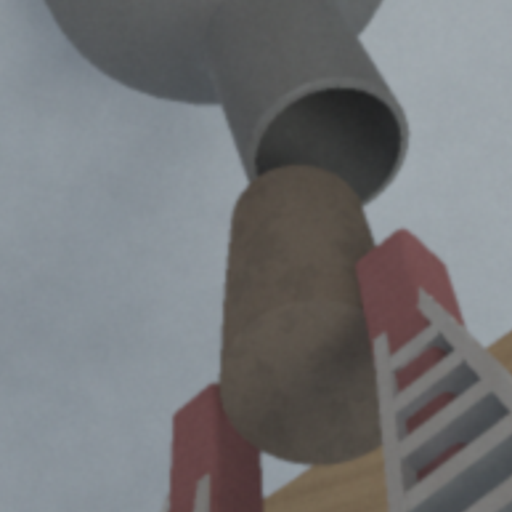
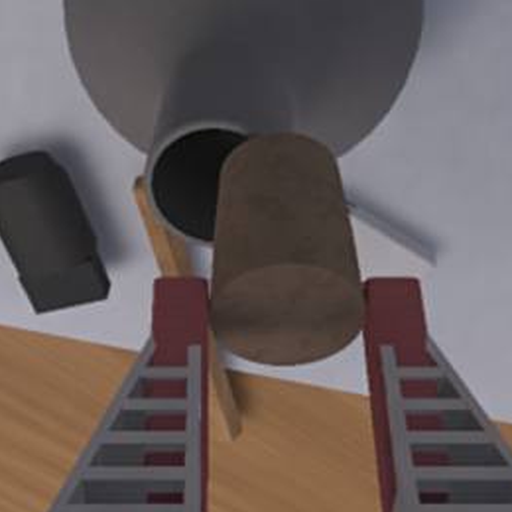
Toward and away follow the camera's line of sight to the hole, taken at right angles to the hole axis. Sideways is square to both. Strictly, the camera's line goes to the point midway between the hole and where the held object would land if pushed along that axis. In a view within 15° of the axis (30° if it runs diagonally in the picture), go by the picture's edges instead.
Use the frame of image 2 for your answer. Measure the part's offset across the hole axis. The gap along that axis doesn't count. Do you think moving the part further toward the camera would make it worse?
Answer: Yes

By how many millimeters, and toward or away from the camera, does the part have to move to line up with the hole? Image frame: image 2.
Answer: 3.8 mm away from the camera.

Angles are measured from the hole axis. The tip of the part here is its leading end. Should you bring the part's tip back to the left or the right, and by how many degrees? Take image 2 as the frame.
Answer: The right, 5°

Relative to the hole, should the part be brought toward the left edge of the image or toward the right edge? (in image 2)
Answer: It should be brought toward the left edge.

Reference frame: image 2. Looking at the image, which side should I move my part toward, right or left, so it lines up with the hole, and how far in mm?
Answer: Left, 9.2 mm

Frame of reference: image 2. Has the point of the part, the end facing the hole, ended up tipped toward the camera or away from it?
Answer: Toward the camera

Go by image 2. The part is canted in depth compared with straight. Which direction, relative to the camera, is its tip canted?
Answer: Toward the camera

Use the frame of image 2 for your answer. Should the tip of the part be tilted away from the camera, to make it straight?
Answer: Yes
